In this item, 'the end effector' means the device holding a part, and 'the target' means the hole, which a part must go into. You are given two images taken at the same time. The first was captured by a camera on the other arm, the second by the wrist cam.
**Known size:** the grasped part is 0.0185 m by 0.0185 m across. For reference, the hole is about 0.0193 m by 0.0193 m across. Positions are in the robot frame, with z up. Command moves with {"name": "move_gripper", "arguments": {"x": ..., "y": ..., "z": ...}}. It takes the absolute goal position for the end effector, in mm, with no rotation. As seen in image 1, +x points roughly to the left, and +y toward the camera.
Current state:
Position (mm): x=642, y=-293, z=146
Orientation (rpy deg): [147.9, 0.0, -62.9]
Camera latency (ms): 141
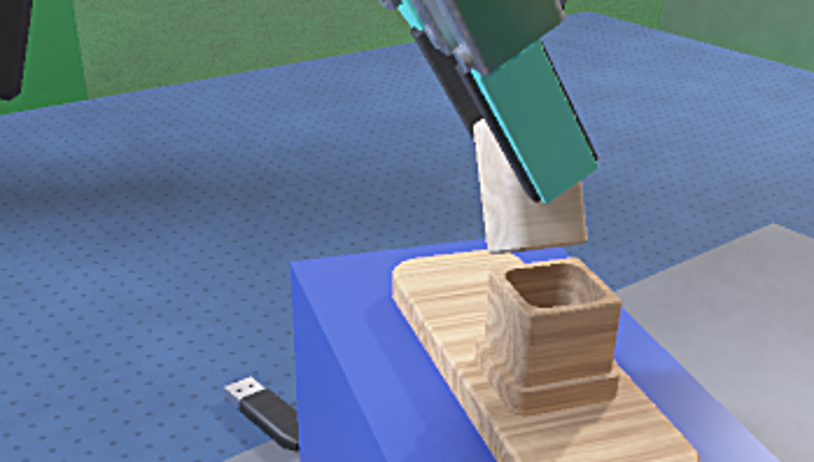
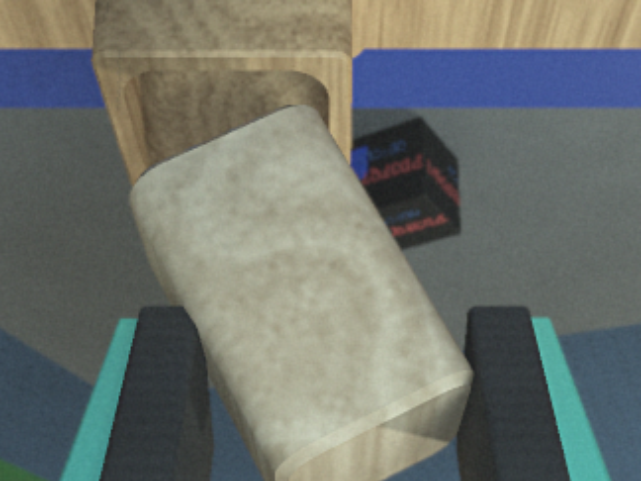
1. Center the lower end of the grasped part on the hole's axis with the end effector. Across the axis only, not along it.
{"name": "move_gripper", "arguments": {"x": 637, "y": -295, "z": 146}}
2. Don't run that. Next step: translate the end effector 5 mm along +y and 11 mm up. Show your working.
Now at x=642, y=-293, z=146
Move by x=0, y=5, z=11
x: 642 + 0 = 642
y: -293 + 5 = -288
z: 146 + 11 = 157
Final answer: {"name": "move_gripper", "arguments": {"x": 642, "y": -288, "z": 157}}
